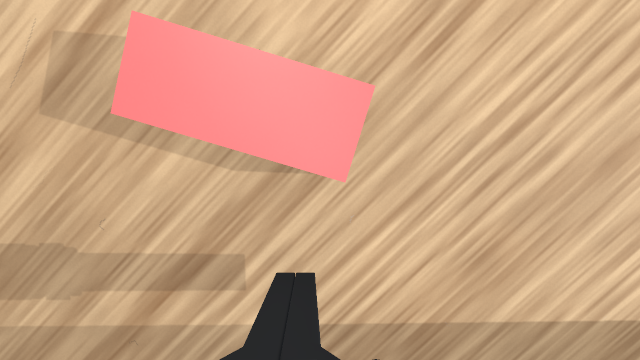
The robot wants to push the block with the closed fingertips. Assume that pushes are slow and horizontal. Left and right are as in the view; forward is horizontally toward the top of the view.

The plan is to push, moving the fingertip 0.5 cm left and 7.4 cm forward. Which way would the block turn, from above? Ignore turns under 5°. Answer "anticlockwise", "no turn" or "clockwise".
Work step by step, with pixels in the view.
The push goes from [295, 293] to [280, 88].
In the view, it goes mostly up.
The center of mass is at [251, 105].
The push's line passes right of the center of mass.
Pushing up, right of the center of mass, turns it counterclockwise.
Answer: anticlockwise
